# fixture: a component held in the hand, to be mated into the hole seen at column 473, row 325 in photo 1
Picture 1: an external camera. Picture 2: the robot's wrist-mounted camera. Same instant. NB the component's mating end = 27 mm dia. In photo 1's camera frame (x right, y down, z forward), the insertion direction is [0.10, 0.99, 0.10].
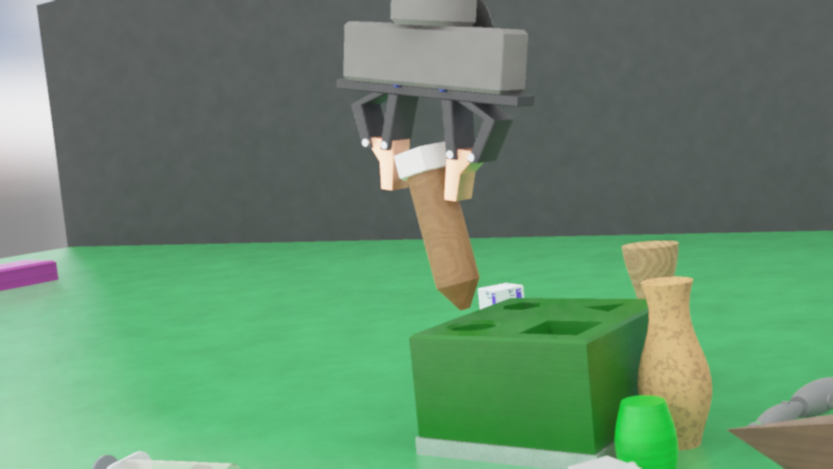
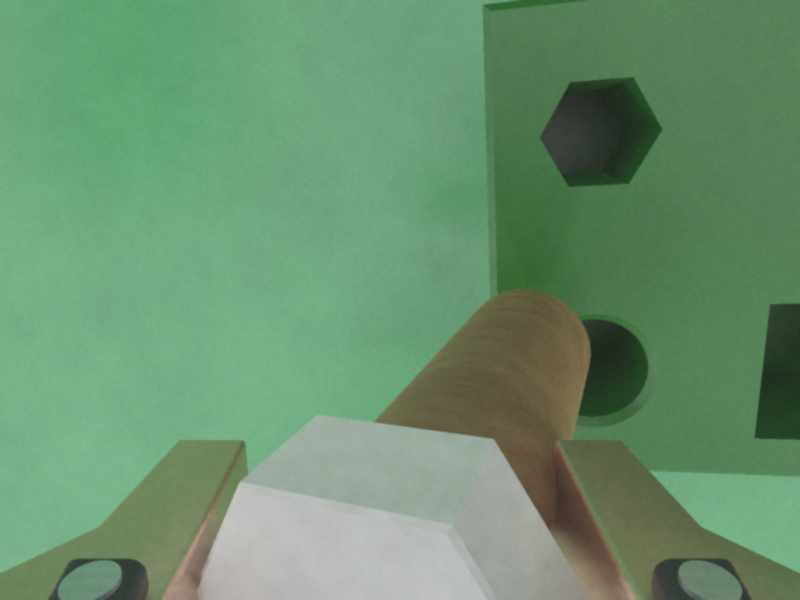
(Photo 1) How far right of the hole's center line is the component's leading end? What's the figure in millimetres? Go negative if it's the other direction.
-4.1
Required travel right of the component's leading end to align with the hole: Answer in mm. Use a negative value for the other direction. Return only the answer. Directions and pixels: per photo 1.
4.1
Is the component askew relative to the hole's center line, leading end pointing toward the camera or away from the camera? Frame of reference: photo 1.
toward
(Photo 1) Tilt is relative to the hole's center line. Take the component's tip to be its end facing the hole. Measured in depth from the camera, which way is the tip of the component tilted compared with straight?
Toward the camera
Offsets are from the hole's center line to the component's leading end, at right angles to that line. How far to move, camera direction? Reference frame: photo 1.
20.1 mm toward the camera.
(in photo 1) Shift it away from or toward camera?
Toward
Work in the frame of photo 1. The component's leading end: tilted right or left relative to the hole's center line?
right
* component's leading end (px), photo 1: [465, 309]
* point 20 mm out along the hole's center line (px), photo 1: [470, 291]
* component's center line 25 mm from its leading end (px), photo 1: [454, 269]
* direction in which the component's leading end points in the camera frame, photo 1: [0.26, 0.97, -0.04]
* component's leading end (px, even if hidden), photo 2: [537, 326]
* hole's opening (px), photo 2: [593, 372]
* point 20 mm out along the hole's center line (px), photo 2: [606, 408]
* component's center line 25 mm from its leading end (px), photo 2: [517, 363]
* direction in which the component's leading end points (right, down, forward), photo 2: [0.38, -0.26, 0.89]
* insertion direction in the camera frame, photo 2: [0.18, -0.28, 0.94]
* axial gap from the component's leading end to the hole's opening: 6.4 mm
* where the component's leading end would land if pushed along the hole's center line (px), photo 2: [536, 318]
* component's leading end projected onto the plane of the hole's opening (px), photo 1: [466, 319]
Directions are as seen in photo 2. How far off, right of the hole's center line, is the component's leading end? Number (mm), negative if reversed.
-10.1
